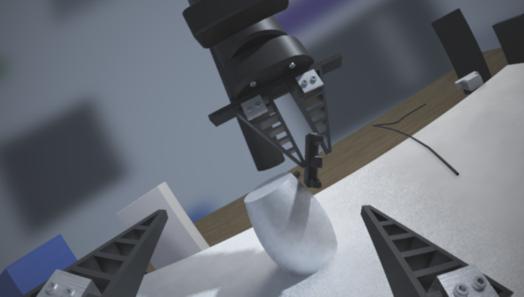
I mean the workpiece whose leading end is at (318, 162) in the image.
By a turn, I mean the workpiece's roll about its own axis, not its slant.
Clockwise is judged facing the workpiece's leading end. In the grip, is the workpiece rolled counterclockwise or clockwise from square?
clockwise
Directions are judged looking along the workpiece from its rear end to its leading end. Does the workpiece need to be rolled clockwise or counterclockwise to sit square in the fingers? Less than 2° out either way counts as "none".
clockwise
